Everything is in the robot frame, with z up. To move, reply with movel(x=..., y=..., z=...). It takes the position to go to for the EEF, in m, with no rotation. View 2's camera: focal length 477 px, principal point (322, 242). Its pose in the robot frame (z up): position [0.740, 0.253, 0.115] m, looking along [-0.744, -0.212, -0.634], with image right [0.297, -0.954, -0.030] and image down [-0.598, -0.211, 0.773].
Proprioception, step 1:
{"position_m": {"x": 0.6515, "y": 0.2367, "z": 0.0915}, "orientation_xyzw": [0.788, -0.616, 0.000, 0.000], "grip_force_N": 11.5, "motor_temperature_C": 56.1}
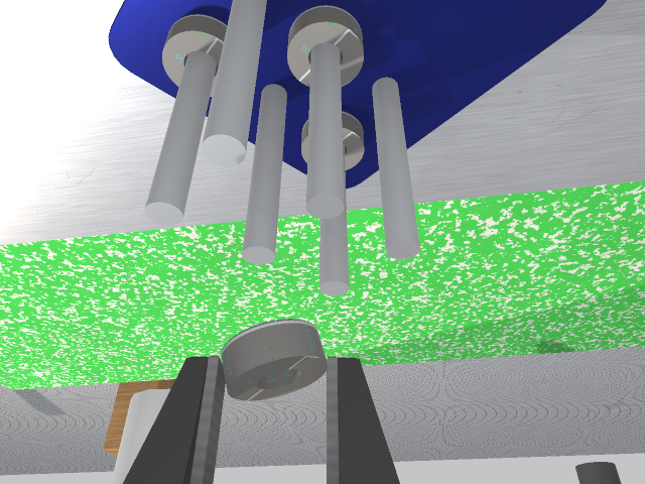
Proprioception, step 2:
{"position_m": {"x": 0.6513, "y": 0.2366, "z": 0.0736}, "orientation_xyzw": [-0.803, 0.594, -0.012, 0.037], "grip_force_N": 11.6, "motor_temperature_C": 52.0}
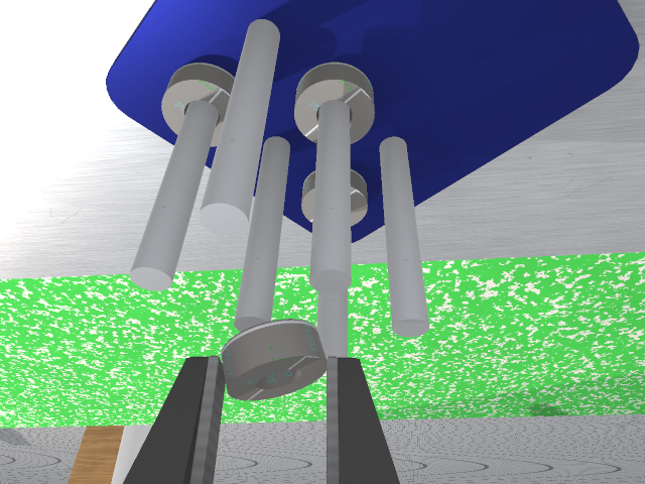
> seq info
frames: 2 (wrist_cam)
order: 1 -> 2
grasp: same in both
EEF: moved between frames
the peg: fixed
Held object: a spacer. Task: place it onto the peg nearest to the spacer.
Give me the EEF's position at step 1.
{"x": 0.6515, "y": 0.2367, "z": 0.0915}

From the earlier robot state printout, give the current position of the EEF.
{"x": 0.6513, "y": 0.2366, "z": 0.0736}
